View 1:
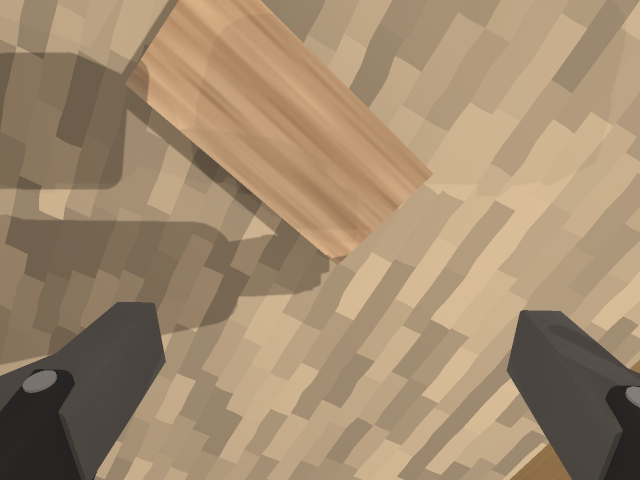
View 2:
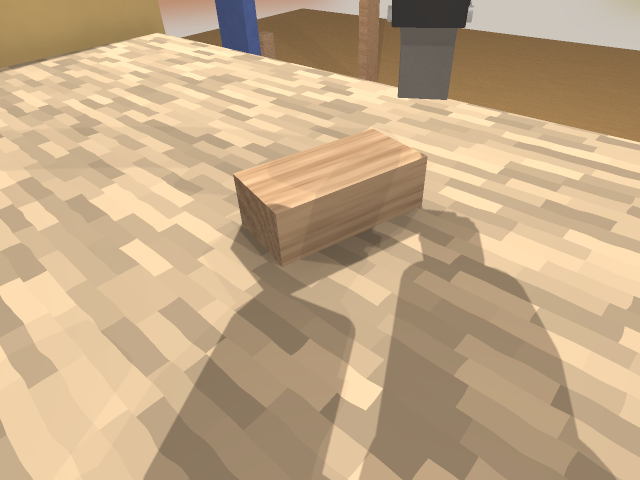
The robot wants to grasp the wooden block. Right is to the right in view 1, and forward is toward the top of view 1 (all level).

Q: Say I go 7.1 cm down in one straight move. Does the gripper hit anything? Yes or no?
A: No
